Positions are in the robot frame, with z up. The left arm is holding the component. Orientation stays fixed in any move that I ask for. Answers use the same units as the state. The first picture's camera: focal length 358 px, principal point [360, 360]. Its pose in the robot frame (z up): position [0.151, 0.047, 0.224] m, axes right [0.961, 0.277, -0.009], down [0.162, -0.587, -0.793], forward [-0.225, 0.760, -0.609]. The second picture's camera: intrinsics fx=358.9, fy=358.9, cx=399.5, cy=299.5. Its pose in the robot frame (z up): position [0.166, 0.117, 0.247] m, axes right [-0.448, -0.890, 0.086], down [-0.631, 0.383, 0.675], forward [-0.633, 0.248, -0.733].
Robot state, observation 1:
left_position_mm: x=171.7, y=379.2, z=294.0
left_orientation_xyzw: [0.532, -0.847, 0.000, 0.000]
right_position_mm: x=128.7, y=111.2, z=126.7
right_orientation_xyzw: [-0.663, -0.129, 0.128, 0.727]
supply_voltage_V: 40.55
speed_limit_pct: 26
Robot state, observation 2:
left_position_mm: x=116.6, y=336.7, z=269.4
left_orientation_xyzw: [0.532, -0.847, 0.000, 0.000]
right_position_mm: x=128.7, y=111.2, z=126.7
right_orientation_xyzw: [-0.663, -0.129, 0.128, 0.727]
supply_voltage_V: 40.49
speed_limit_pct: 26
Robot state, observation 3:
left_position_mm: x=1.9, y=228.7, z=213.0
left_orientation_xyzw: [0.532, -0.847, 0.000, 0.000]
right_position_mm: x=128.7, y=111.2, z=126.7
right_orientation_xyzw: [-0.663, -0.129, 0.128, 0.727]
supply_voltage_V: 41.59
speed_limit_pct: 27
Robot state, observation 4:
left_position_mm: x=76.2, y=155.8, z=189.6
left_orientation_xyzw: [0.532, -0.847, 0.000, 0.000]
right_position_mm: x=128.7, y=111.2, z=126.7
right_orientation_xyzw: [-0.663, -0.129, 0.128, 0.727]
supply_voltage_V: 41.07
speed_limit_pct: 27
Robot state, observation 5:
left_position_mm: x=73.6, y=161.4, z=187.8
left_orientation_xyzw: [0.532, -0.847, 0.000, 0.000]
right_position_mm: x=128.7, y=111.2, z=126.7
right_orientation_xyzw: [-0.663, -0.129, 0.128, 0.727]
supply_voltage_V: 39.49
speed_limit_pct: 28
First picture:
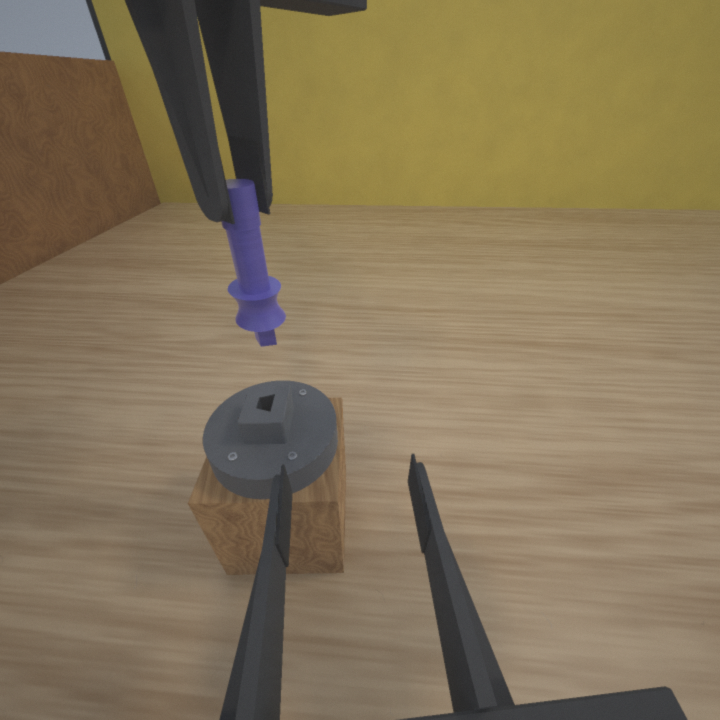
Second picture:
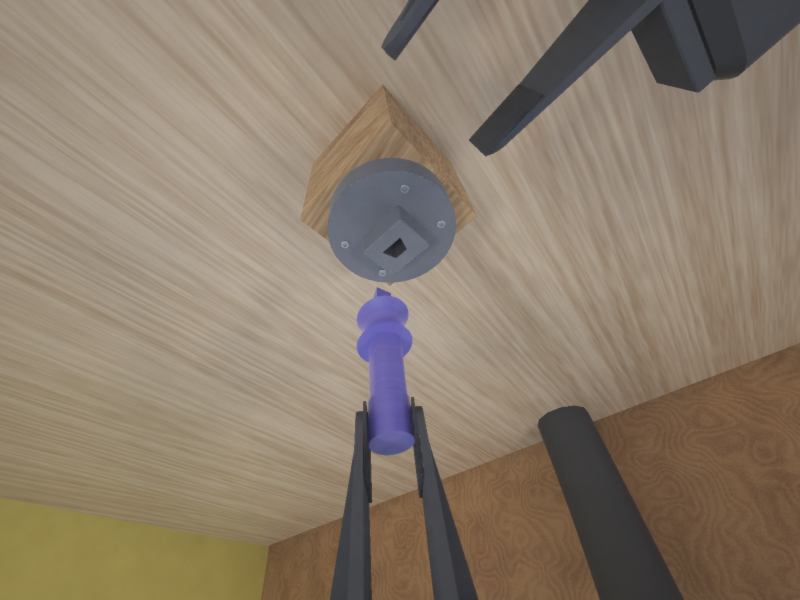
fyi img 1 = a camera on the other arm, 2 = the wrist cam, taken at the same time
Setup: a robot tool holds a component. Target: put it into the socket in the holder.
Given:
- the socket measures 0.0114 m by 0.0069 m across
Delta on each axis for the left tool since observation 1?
x=-98.1, y=-217.8, z=-106.2

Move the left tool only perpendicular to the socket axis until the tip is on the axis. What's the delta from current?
x=-0.6, y=-9.5, z=0.0
